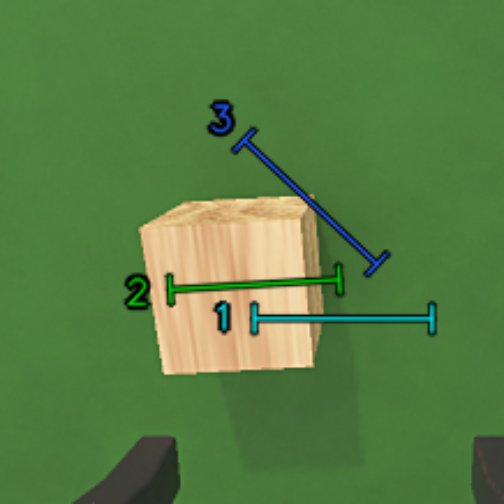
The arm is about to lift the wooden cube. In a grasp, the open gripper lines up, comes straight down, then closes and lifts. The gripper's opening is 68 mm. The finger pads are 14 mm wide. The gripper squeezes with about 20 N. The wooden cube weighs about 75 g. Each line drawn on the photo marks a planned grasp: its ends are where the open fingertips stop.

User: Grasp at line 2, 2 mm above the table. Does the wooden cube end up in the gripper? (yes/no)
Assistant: yes
